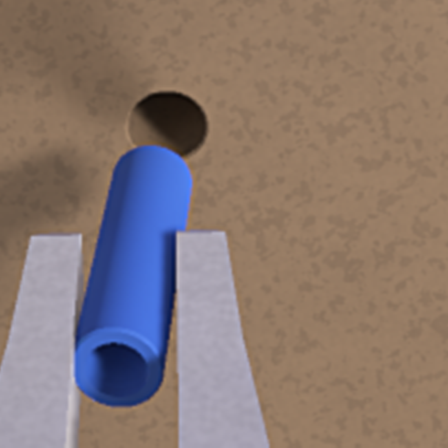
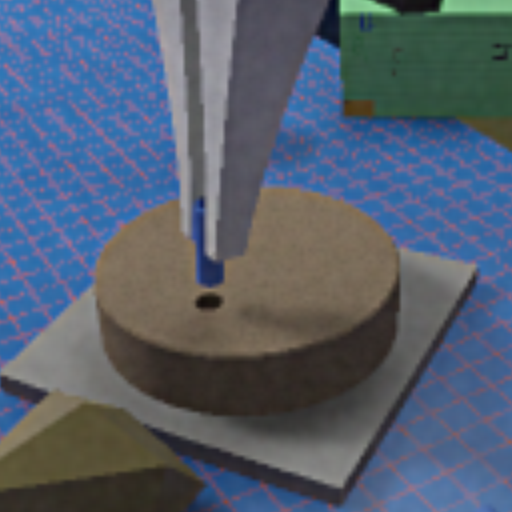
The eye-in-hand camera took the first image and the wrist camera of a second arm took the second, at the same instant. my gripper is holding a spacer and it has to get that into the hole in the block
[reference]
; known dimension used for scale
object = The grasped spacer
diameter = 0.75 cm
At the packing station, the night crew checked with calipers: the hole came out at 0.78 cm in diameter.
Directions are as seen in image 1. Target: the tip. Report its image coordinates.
x=151, y=180

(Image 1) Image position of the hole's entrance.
x=166, y=127

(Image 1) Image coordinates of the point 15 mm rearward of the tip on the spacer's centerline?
x=131, y=290

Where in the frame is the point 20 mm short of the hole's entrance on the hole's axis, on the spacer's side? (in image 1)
x=167, y=264

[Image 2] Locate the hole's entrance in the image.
x=209, y=301

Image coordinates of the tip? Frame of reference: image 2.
x=210, y=278

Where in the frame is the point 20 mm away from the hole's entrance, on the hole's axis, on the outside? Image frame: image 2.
x=204, y=238

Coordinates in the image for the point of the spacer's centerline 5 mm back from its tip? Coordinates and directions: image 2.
x=210, y=263

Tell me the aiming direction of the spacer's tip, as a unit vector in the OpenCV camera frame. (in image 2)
[0.02, 0.79, 0.62]

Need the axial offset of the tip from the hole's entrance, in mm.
8.2 mm

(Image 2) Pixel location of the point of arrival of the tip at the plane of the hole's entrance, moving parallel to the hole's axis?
x=212, y=303

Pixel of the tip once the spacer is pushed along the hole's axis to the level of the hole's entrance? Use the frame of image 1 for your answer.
x=152, y=128

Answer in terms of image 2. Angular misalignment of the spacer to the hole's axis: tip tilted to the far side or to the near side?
Far side

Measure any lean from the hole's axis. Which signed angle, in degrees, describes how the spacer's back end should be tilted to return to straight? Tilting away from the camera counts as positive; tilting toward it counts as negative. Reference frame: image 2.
+6°

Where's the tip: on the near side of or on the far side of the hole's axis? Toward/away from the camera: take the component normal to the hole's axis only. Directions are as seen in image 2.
Near side

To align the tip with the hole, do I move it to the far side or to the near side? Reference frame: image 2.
Far side

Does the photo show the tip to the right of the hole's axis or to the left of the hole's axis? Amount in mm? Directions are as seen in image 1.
Left, 1.4 mm
